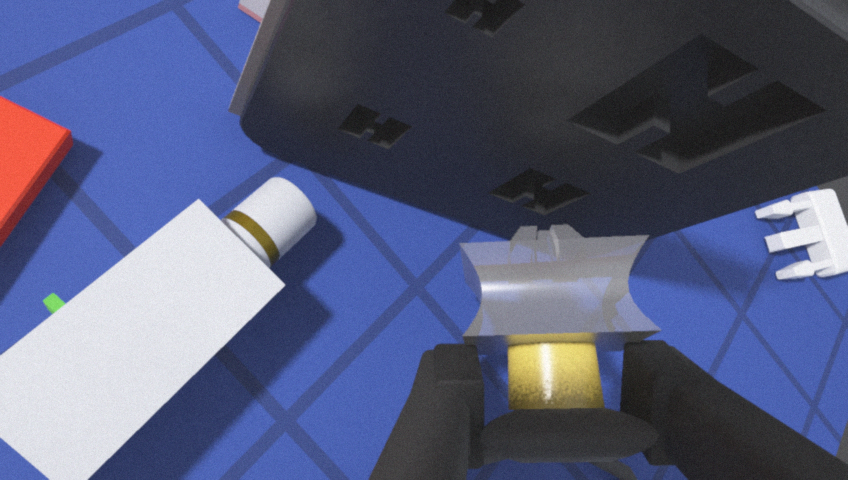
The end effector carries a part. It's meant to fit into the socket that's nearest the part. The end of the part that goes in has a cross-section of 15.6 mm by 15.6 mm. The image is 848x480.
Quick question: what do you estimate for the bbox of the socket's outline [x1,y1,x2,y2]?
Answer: [487, 170, 590, 213]

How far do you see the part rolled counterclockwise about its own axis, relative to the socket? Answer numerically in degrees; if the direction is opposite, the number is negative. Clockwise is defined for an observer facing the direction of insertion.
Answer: 33

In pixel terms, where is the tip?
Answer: (542, 232)

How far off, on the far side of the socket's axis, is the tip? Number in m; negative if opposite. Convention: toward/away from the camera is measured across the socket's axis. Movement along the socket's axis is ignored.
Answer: -0.0053

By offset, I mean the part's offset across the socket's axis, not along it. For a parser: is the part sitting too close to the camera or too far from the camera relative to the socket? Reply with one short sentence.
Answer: It is too close to the camera.

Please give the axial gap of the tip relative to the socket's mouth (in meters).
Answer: 0.0124 m

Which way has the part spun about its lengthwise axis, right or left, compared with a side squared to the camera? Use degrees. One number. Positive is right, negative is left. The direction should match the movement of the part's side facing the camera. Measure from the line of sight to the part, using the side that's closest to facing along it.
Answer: 6

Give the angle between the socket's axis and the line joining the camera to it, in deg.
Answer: 64°

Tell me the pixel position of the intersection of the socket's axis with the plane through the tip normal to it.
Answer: (533, 240)

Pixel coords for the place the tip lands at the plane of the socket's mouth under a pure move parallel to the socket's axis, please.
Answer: (546, 183)

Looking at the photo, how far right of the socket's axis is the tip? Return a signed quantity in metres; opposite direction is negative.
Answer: 0.0018

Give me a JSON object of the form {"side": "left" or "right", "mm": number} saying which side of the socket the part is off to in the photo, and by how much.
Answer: {"side": "right", "mm": 1.8}

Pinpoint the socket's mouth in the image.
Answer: (537, 193)

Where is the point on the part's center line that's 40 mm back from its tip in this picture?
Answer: (556, 419)

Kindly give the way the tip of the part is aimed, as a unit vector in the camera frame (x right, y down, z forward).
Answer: [-0.02, -0.95, 0.30]

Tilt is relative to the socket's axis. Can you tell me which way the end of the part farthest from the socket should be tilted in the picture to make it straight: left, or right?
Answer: Left

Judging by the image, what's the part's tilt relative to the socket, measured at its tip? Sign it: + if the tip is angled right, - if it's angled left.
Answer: -9°

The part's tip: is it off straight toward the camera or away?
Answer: Toward, by 5°.

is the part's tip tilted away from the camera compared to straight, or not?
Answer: no

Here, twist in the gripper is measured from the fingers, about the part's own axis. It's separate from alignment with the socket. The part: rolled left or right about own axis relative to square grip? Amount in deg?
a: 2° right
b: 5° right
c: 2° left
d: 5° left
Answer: d
